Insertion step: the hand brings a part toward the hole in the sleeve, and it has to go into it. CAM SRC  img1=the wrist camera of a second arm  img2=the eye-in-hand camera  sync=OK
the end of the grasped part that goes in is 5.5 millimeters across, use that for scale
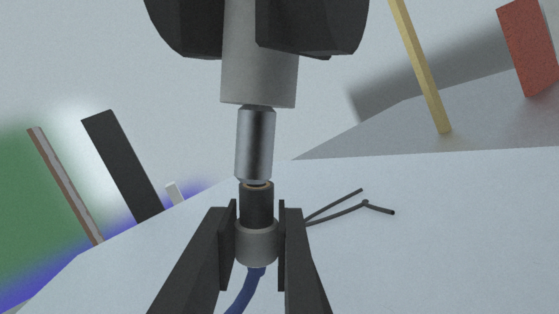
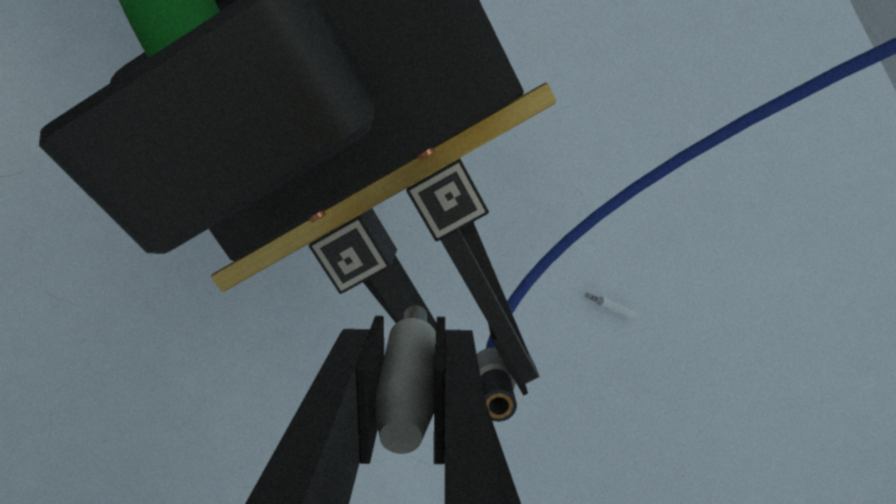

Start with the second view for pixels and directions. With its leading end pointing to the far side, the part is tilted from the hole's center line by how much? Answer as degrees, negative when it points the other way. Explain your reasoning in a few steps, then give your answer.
Leading end at (415, 313)
30 mm back along its center line: (405, 397)
If it were straight, that would be at (405, 378)
The difference has a component of 19.1 px to the far side
At about 5.02 px/mm, that's 19.1 / 5.02 = 3.8 mm
Its rear end leans asin(3.8 / 30) = 7° that way, so its leading end points to the near side
Final answer: -7
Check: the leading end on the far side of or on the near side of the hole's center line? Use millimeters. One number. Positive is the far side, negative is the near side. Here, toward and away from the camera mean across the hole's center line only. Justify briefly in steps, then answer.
The second view: leading end at (415, 313), hole at (498, 405)
The first view: leading end at (252, 181), hole at (256, 184)
Let g be the gap along the axis, d the offset away from the second view's camera, and s the offset to the right in the second view
s ≈ -20.1 mm
In the second view it looks -23.8 mm out along the axis: 0.55 g + 0.83 d + 0.11 s = -23.8
In the first view it looks 0.4 mm out along the axis: 0.94 g + 0.29 d + 0.16 s = 0.4
Solving: g = 14.9 mm, d = -35.9 mm
Final answer: -35.9
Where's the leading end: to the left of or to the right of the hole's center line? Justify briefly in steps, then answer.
Leading end at (415, 313), hole at (498, 405)
Gap along the axis ≈ 14.9 mm
Pushed straight in, it lands at (419, 292)
Its miss has a component of 71.5 px left
Scale that way ≈ 3.57 px/mm
Offset = 71.5 / 3.57 = 20.0 mm
Final answer: left
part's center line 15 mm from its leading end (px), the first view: (259, 76)
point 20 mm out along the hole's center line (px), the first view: (256, 116)
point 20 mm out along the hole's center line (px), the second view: (507, 452)
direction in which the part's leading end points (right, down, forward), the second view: [0.00, -0.37, 0.93]
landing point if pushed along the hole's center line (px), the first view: (252, 270)
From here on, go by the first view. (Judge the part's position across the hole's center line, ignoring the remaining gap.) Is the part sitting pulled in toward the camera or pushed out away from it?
Pulled in toward the camera, 41.4 mm.
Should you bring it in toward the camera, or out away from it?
Out away from it
